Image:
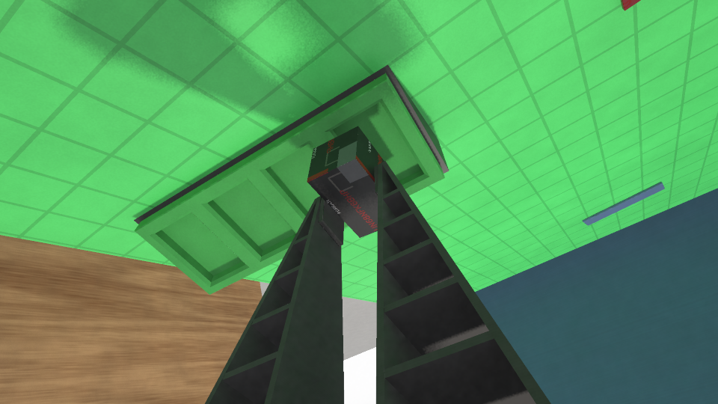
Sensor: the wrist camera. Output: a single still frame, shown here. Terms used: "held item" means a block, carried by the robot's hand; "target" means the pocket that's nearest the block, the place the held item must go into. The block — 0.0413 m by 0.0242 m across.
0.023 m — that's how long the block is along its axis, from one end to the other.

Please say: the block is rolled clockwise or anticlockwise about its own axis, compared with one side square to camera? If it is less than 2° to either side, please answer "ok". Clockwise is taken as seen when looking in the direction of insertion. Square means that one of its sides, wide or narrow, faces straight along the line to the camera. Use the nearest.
anticlockwise
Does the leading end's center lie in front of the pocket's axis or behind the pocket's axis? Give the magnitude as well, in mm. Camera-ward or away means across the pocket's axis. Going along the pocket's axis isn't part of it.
behind, 3 mm
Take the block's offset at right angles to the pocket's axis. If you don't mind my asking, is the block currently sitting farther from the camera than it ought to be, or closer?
farther
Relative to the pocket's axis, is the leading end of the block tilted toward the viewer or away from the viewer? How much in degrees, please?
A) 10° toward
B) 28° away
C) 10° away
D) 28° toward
A
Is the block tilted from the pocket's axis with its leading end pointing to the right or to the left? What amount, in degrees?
right, 3°
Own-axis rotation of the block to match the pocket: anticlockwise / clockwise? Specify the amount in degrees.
0°
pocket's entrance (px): (378, 155)
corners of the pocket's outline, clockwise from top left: (329, 132), (380, 103), (424, 175), (377, 199)
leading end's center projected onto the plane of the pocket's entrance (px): (359, 160)
